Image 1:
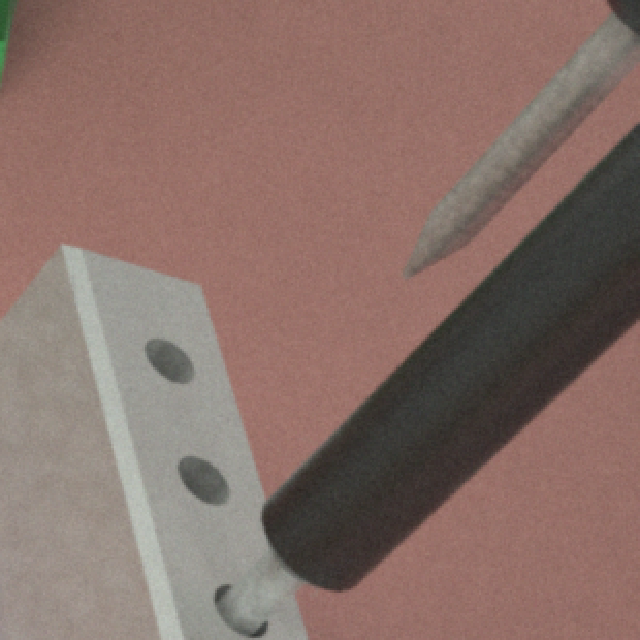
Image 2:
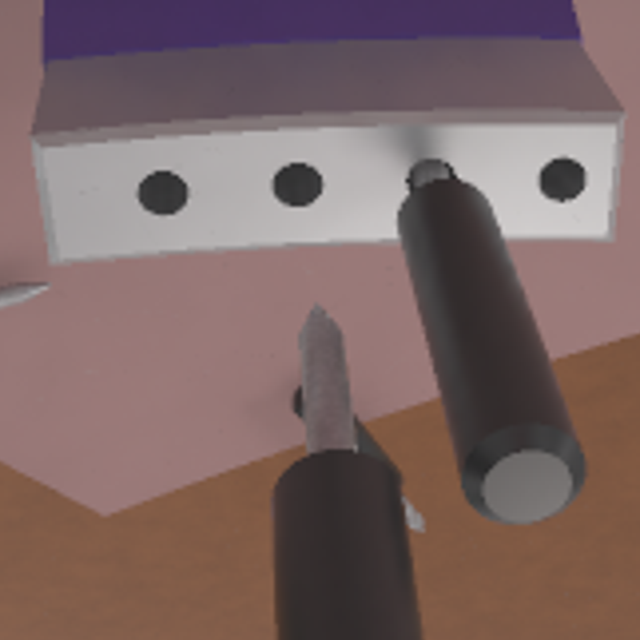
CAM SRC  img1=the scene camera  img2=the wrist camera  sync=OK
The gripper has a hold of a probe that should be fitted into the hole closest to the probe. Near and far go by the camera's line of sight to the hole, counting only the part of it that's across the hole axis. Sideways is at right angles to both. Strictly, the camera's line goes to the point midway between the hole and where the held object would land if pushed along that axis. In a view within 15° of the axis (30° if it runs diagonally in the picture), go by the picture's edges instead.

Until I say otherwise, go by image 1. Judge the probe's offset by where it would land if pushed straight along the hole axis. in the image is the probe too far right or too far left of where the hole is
too far right
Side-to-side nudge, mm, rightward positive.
-0.6 mm
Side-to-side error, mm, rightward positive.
0.6 mm
